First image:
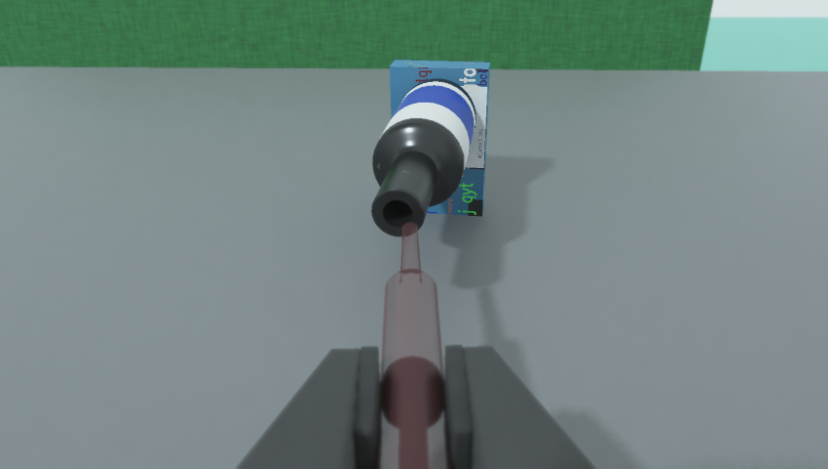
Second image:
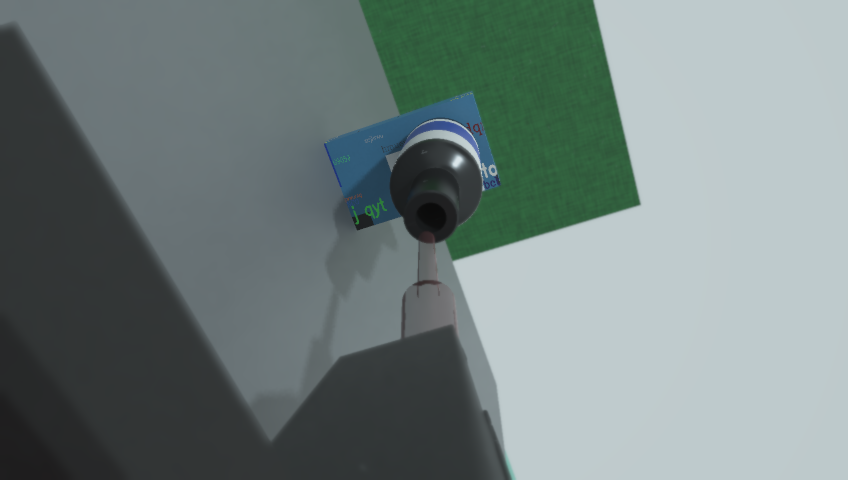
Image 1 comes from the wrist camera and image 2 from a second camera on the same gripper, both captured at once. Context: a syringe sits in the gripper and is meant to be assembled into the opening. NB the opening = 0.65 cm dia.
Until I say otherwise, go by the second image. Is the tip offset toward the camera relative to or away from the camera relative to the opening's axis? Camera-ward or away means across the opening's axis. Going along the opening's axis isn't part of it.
Away
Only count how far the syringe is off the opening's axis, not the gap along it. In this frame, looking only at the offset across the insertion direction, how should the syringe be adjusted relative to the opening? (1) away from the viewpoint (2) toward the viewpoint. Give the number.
2
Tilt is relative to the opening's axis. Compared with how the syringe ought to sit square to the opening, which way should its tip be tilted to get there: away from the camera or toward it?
Away from the camera
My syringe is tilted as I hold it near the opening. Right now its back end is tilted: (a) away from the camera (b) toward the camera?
a
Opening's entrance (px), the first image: (397, 213)
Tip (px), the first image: (410, 228)
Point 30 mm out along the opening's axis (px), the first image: (366, 289)
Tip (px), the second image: (426, 238)
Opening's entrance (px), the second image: (430, 217)
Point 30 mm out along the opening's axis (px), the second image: (422, 268)
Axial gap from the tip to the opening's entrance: 0.29 cm
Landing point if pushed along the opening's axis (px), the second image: (427, 234)
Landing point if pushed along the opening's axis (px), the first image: (412, 222)
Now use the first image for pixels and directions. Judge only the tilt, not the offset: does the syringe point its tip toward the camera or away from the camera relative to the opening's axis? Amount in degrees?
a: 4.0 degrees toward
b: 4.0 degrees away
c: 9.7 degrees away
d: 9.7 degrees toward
b
